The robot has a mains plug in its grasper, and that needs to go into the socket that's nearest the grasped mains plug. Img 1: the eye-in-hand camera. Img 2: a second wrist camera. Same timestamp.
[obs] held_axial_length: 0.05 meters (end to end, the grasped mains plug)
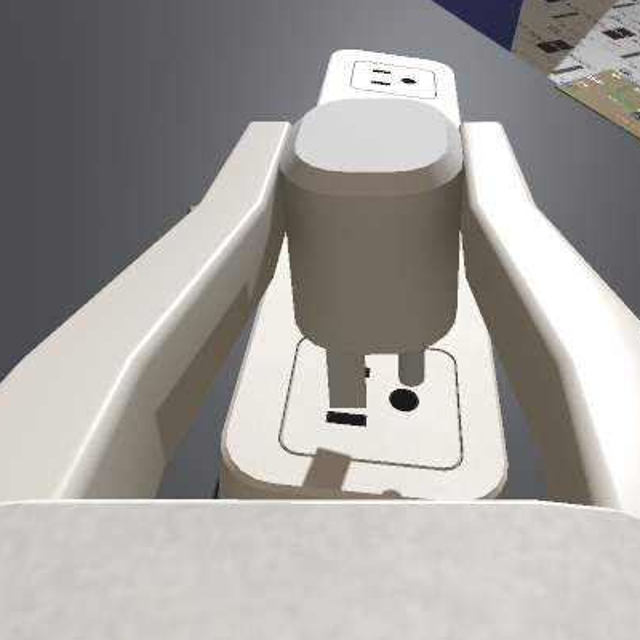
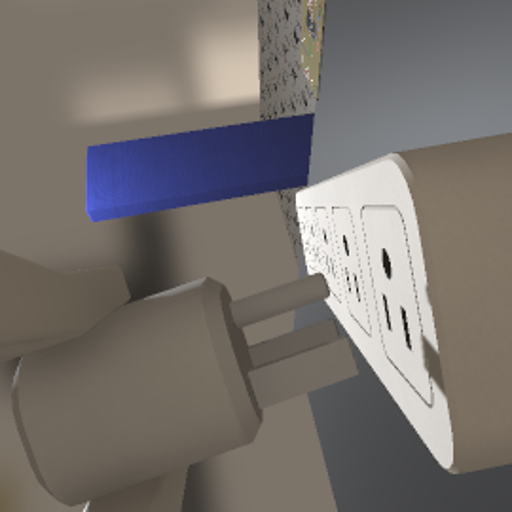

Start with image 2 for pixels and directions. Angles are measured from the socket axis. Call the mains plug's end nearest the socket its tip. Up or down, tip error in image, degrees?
Up 9°
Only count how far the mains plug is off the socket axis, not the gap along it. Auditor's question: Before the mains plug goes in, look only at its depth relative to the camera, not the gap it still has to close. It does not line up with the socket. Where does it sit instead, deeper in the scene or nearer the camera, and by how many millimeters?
Nearer the camera, 7.1 mm
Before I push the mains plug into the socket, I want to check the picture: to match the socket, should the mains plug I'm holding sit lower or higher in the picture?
higher
